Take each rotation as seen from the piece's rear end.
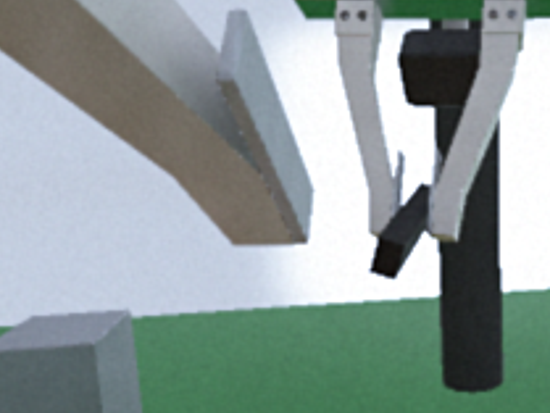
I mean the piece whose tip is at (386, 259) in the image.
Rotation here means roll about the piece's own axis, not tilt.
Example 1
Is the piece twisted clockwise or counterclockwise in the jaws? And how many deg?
Counterclockwise, 17°
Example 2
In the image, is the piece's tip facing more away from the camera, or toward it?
Toward
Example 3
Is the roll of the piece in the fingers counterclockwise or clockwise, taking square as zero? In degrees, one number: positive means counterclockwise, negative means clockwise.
+17
